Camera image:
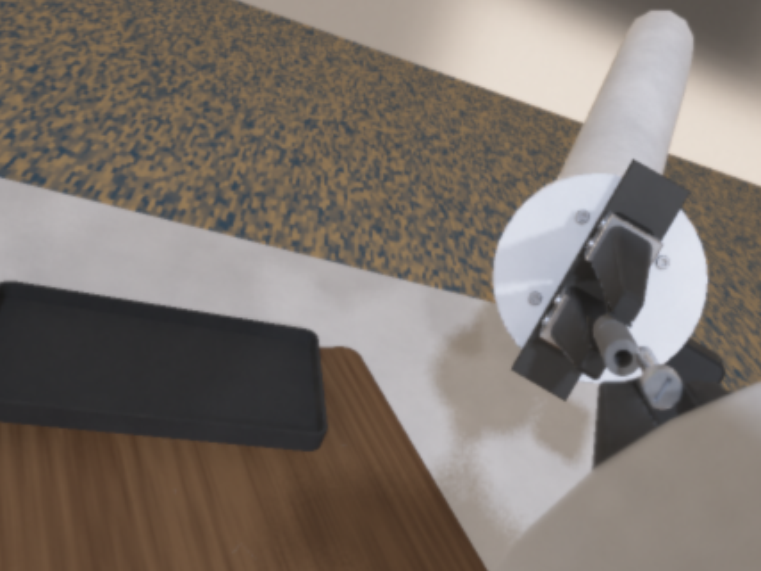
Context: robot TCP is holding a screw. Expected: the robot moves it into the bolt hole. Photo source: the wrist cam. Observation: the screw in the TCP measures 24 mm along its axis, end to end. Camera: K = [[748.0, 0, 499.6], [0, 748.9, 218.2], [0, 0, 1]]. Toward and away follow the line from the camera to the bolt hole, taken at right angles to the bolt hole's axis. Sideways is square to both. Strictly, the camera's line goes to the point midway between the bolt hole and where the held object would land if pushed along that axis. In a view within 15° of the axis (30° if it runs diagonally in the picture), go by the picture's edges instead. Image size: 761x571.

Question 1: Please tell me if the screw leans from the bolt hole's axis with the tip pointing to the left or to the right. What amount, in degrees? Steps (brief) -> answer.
Tip at (643, 354)
20 mm back along its center line: (659, 383)
If it were straight, that would be at (662, 387)
The difference has a component of 1.0 px to the left
At about 5.32 px/mm, that's 1.0 / 5.32 = 0.2 mm
Its rear end leans asin(0.2 / 20) = 1° that way, so its tip points to the right
Answer: 1° right
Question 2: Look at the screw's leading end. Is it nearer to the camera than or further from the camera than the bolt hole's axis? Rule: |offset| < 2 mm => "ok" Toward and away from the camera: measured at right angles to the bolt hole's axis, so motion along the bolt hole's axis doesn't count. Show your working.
Tip at (643, 354), bolt hole at (623, 358)
Gap along the axis ≈ 7.3 mm
Pushed straight in, it lands at (637, 344)
Its miss has a component of 6.1 px nearer to the camera
Scale that way ≈ 4.3 px/mm
Offset = 6.1 / 4.3 = 1.4 mm
Answer: ok
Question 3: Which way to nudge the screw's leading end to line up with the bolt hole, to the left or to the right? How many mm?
4.4 mm left
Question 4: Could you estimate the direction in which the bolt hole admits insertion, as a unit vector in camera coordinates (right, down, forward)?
[0.01, -0.13, 0.99]
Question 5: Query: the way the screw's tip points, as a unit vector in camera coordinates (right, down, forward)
[0.04, -0.09, 0.99]
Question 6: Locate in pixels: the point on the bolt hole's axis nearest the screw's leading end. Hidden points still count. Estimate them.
(628, 369)
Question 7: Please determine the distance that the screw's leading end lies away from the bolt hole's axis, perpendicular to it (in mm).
4.6
